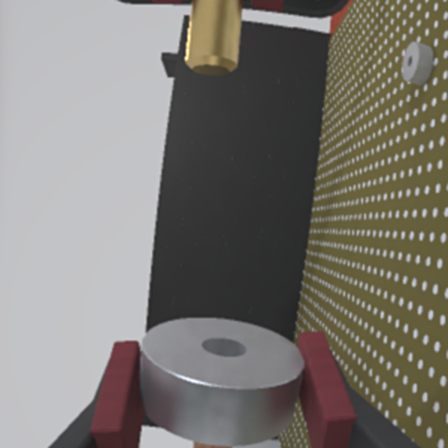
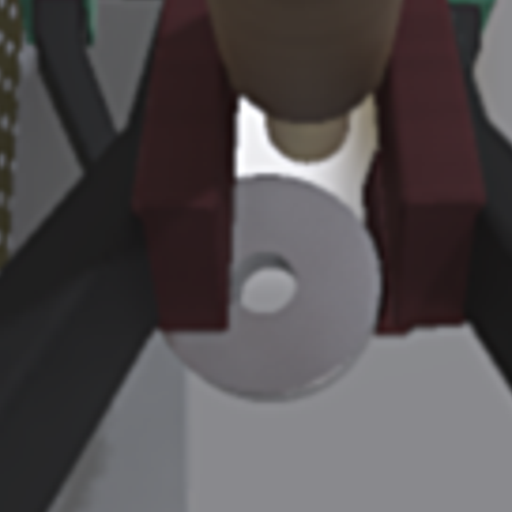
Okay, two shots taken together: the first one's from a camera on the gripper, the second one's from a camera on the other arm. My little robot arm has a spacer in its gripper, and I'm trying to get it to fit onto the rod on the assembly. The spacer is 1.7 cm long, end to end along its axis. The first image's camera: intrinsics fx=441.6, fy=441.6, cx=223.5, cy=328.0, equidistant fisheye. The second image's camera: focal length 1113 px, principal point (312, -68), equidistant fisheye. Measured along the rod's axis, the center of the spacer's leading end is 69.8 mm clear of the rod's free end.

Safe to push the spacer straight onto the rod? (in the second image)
Not yet. Tilt the spacer's back end 3 degrees to the left and 5 degrees toward the top of the picture, pivoting on its leading end. Move the spacer 8.8 mm to the right and 14.7 mm toward the top of the picture. Then slide it straight on.
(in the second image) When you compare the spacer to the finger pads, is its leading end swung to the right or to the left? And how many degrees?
Left, 10 degrees
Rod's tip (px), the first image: (210, 70)
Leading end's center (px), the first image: (224, 347)
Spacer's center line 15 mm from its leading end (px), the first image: (217, 393)
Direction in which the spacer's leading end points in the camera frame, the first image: [0.13, -0.92, -0.36]
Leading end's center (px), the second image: (264, 282)
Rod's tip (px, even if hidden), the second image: (307, 125)
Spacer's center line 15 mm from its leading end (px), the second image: (270, 295)
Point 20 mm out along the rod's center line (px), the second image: (307, 156)
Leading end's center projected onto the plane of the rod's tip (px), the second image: (242, 229)
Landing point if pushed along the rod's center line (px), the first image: (246, 89)
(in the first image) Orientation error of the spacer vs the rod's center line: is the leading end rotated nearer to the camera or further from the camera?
Nearer
